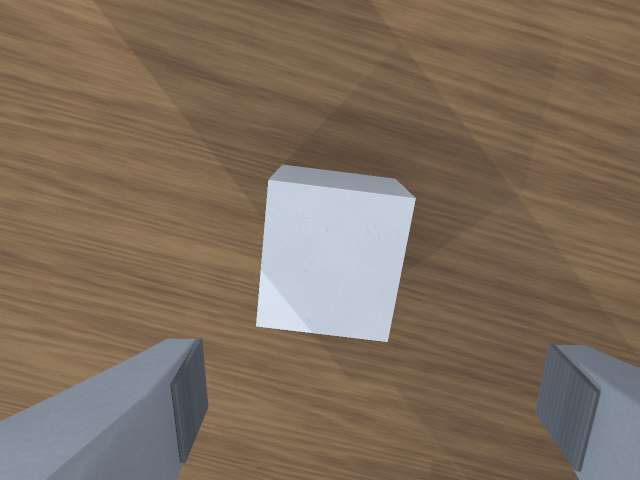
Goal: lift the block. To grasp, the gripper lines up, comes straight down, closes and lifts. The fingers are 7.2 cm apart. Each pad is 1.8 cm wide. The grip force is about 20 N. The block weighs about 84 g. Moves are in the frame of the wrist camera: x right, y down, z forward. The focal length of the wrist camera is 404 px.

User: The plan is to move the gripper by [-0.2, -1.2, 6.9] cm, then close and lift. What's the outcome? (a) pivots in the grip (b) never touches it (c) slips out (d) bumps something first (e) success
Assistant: e

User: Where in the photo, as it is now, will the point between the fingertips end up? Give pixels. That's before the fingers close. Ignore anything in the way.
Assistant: [345, 283]

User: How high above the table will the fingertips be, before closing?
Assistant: 2.0 cm

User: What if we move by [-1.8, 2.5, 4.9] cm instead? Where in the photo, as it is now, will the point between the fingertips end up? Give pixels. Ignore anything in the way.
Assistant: [300, 402]
